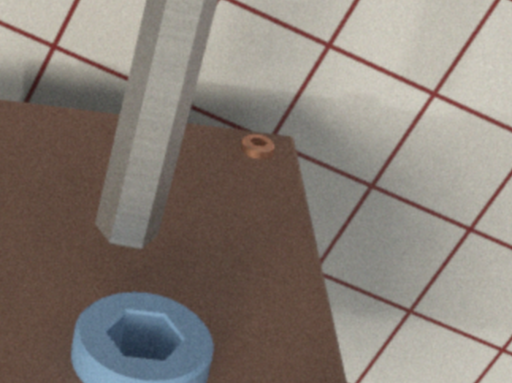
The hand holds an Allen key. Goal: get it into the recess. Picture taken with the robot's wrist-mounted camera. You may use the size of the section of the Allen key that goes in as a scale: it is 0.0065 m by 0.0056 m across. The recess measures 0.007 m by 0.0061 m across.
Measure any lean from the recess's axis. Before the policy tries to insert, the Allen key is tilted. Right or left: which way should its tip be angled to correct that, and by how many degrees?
Right, 4.1 degrees
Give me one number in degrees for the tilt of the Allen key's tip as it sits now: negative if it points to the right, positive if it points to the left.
+4.1°
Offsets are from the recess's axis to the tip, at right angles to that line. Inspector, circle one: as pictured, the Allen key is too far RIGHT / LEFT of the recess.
Left
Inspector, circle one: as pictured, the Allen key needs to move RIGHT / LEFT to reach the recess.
Right
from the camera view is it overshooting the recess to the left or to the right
to the left
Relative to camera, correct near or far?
Near
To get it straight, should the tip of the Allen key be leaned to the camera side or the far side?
Lean it 1.7° to the far side.
